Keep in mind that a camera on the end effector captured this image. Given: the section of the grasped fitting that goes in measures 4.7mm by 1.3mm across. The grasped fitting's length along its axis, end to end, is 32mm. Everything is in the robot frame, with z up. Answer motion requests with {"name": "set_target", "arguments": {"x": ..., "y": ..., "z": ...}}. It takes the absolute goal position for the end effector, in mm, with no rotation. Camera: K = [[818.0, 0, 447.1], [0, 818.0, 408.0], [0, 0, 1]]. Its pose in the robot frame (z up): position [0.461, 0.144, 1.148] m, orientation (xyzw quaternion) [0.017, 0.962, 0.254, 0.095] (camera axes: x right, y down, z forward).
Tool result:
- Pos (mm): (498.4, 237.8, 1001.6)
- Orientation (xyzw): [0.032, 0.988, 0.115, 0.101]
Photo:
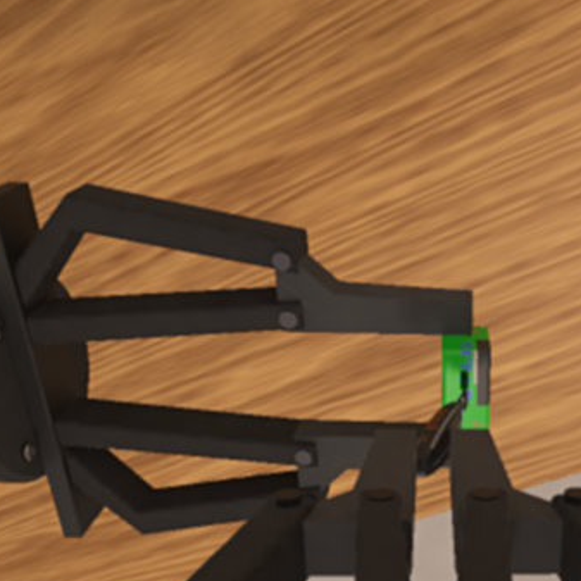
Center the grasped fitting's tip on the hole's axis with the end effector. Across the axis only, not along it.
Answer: {"name": "set_target", "arguments": {"x": 498.3, "y": 236.7, "z": 1001.6}}
